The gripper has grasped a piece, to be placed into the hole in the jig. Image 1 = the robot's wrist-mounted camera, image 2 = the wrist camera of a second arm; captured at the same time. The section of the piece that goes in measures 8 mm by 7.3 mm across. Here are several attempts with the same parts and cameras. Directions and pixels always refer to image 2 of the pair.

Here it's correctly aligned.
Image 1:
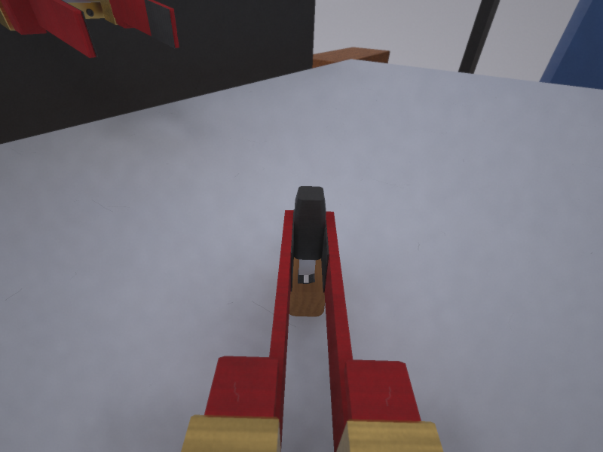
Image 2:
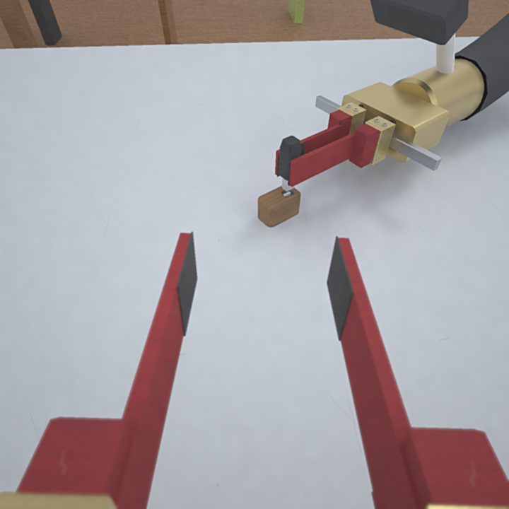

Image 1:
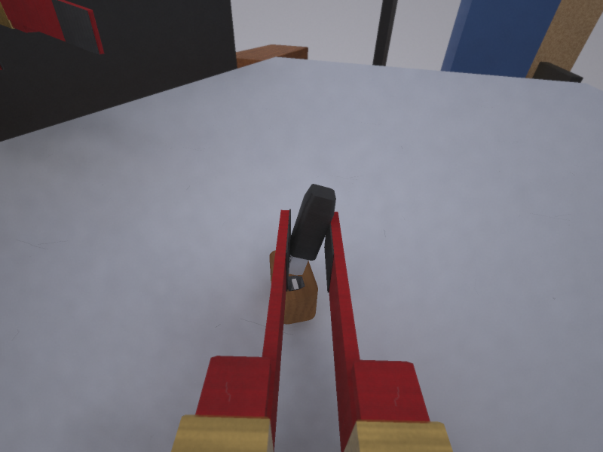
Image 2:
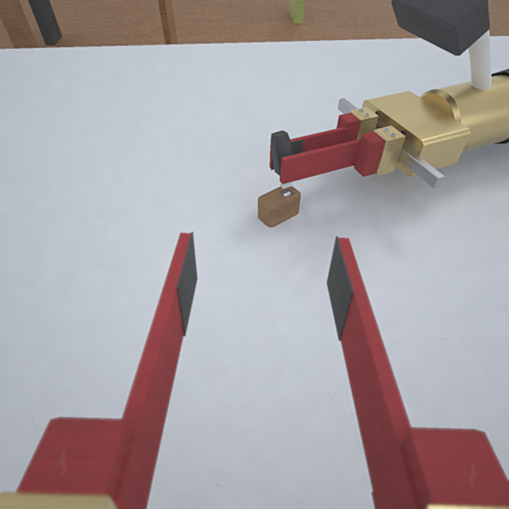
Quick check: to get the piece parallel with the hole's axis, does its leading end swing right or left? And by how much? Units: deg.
Left, 10.5°
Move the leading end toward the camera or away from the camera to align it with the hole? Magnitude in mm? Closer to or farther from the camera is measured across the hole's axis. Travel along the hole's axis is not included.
Away, 1.0 mm
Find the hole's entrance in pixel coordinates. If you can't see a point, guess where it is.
[286, 192]
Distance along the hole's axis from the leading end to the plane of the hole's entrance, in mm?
7.6 mm

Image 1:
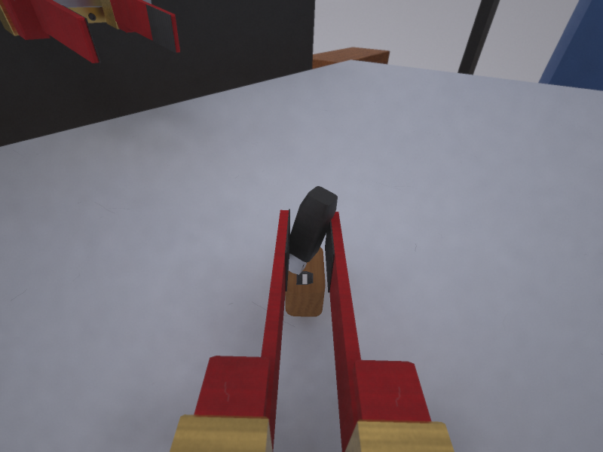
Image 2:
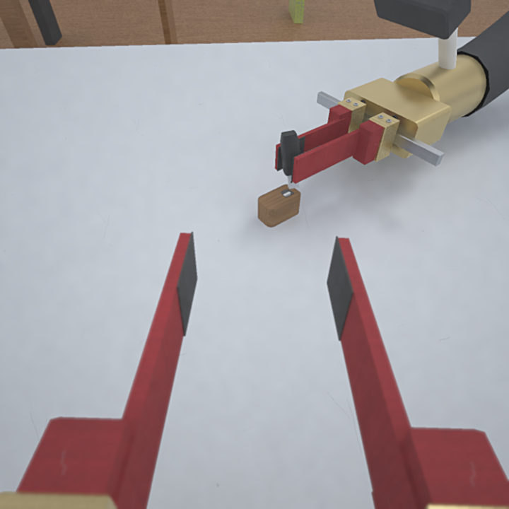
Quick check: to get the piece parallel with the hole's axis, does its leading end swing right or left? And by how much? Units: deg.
Left, 9.1°
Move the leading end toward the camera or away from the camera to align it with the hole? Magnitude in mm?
Away, 2.3 mm
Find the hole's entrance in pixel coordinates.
[286, 192]
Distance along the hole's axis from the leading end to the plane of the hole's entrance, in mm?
8.9 mm

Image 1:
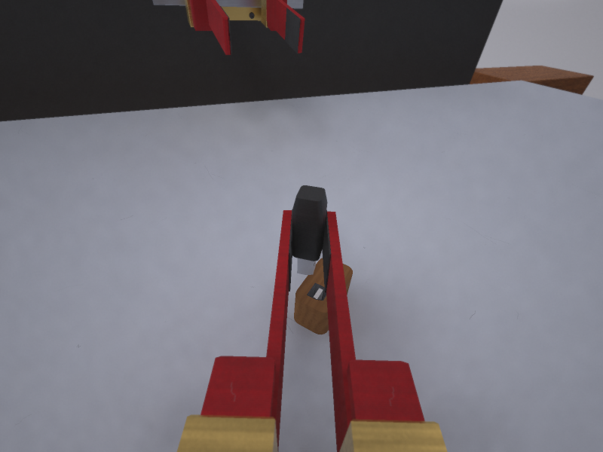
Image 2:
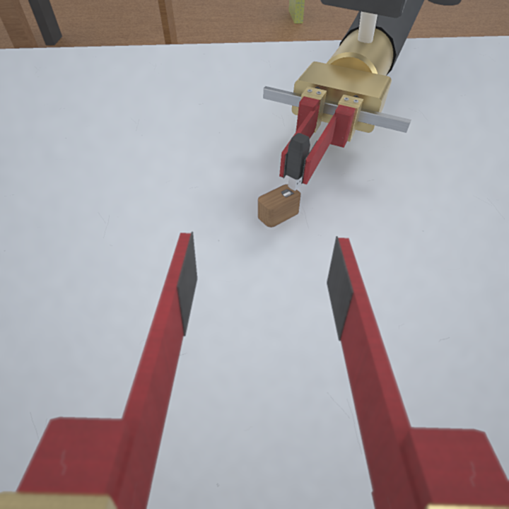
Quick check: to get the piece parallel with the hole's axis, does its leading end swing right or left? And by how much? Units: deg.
Right, 1.6°
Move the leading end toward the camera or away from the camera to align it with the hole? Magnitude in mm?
Away, 6.0 mm
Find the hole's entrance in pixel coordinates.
[286, 192]
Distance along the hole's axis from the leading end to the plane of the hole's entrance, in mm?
11.6 mm

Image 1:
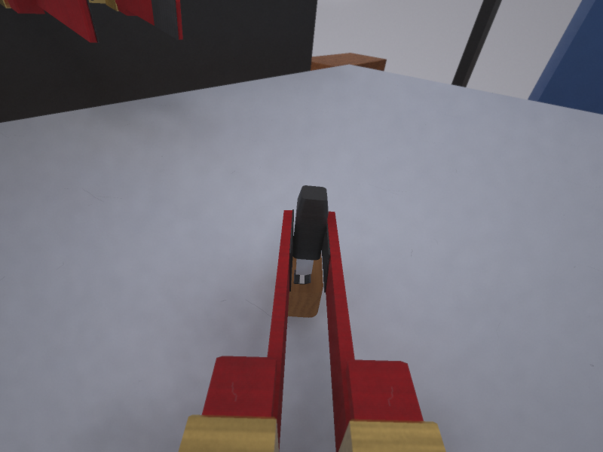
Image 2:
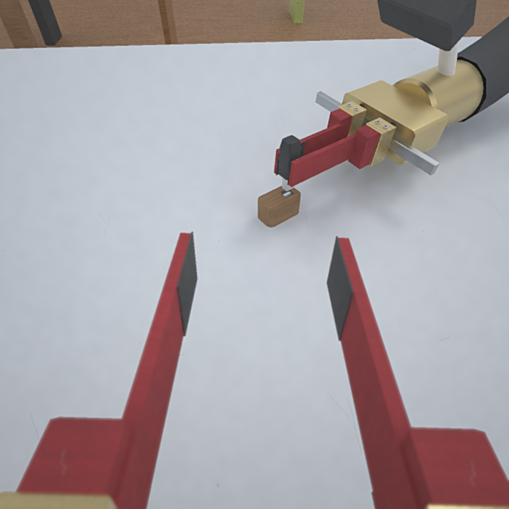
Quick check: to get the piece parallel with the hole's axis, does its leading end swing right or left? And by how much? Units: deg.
Left, 0.3°
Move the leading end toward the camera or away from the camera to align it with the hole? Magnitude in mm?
0.0 mm
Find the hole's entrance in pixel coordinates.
[286, 192]
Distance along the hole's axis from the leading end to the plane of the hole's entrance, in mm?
5.7 mm
